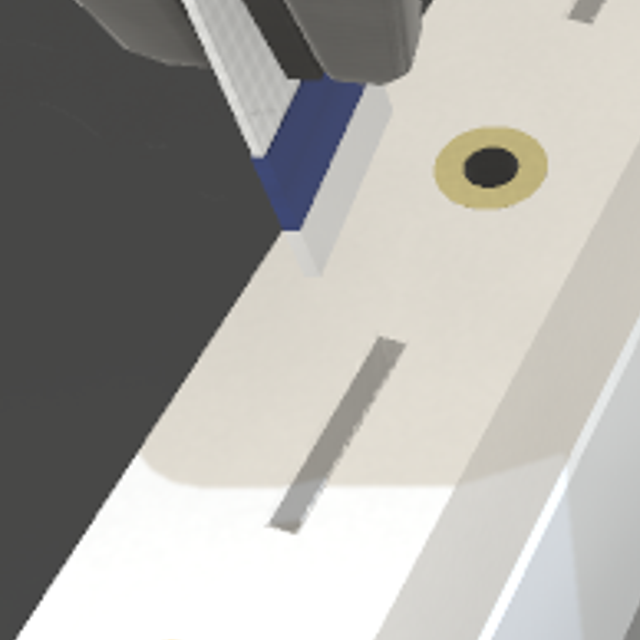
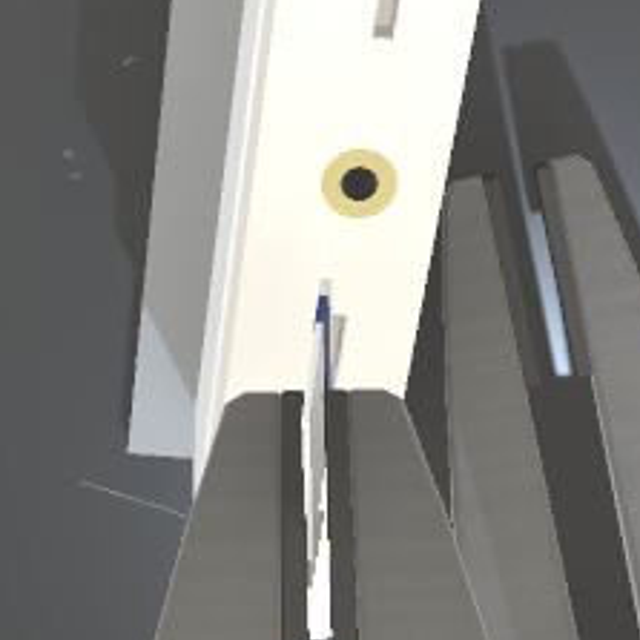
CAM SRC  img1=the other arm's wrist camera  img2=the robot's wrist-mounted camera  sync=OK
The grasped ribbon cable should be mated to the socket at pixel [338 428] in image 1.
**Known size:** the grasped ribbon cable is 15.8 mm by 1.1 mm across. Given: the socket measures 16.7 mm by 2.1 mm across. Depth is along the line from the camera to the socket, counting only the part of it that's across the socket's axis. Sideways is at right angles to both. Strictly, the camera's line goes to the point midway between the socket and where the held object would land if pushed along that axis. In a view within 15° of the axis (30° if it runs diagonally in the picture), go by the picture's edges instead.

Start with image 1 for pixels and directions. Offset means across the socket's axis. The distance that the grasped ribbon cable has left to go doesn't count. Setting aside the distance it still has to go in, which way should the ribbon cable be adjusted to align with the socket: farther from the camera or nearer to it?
Nearer
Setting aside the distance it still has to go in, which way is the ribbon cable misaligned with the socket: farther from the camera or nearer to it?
Farther
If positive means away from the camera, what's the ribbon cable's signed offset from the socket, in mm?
+10.1 mm
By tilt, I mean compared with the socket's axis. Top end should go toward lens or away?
toward
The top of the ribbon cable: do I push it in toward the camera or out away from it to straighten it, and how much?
In toward the camera, 6 degrees
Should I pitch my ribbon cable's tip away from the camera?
Yes.
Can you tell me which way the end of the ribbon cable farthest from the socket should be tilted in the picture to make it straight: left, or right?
Right
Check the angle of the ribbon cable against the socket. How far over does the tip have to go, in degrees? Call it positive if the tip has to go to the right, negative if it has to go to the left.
-5°
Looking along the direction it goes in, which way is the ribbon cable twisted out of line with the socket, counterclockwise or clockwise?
It's twisted 9° counterclockwise out of line.
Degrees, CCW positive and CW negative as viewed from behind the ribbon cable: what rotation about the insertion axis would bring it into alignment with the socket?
-9°
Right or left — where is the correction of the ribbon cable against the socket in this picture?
Left
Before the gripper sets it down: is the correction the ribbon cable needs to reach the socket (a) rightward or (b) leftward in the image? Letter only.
b
